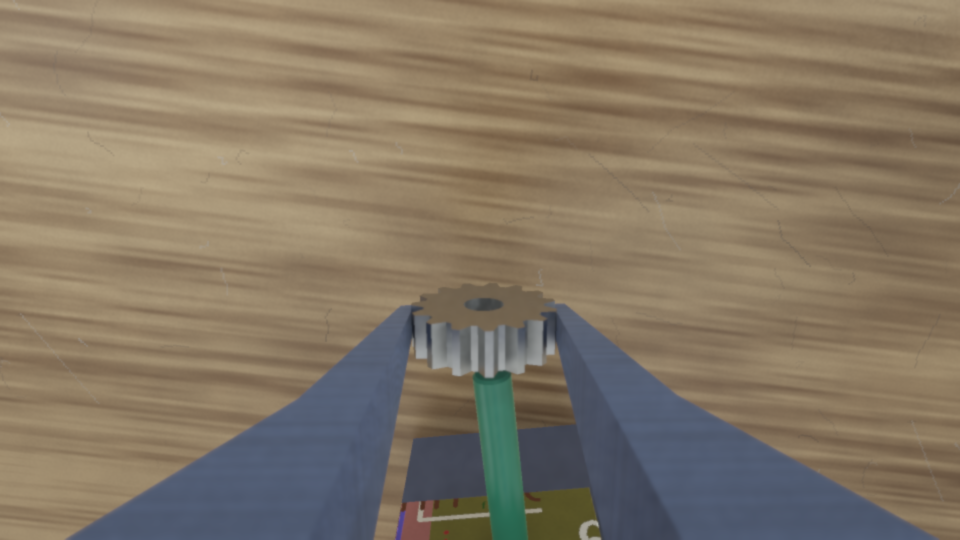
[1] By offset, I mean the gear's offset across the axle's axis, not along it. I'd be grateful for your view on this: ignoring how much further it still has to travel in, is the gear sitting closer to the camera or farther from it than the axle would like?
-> farther
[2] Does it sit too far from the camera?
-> Yes.
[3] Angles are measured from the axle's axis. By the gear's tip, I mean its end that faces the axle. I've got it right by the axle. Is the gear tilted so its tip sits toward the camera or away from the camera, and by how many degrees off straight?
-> Tip toward the camera, 3°
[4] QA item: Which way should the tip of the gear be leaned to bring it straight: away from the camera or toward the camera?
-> The tip should be leaned 3° away from the camera.
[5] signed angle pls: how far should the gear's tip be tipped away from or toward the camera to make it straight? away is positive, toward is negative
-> +3°
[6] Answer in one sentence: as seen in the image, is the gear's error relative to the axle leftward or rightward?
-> Its error is leftward.
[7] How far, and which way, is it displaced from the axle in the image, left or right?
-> 1 mm left
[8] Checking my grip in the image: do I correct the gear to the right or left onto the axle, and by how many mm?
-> Right, 1 mm
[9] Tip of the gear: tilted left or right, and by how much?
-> Left by 6°
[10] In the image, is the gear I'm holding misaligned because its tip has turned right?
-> No
